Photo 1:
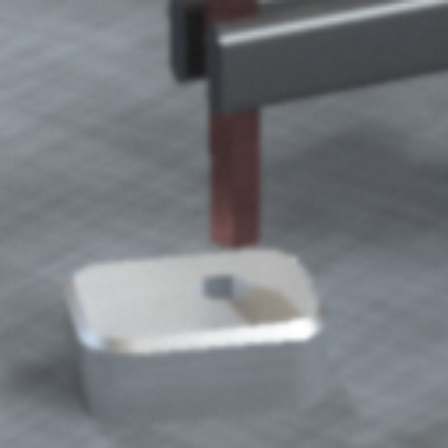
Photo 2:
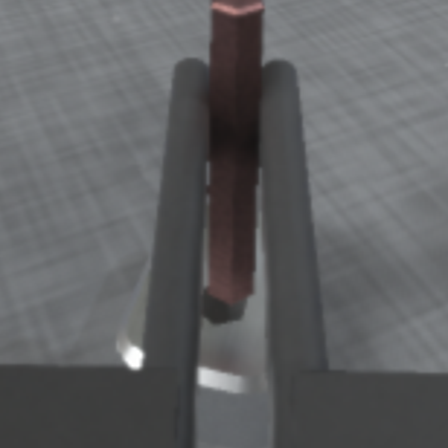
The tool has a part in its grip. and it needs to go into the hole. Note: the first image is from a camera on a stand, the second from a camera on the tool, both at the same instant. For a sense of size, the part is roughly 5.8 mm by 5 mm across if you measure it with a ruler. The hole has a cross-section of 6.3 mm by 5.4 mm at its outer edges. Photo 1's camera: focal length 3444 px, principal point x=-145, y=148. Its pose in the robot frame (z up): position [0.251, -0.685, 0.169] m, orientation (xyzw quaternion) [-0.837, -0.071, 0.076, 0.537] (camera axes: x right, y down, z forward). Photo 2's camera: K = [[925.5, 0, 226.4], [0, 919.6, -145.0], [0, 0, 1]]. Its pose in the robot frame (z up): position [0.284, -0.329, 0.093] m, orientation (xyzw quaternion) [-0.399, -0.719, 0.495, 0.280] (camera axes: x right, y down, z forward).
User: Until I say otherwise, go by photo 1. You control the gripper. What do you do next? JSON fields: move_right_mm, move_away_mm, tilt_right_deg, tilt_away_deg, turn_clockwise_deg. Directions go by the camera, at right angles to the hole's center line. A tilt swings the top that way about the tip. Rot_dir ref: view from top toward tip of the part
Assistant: {"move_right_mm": -1.3, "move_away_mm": -1.7, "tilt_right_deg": 0, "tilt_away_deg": 0, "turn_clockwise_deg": 14}
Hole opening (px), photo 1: x=223, y=287
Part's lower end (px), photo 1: x=236, y=240
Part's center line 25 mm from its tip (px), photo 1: x=233, y=12
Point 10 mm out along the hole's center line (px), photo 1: x=222, y=198
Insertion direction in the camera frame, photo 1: [0.05, 0.91, 0.41]
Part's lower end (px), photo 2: x=231, y=285
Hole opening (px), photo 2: x=221, y=303
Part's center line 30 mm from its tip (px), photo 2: x=236, y=47
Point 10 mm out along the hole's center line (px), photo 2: x=222, y=232
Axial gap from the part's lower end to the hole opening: 4.5 mm
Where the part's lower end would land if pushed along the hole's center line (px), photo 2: x=230, y=317
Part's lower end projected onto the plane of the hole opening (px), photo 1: x=236, y=279
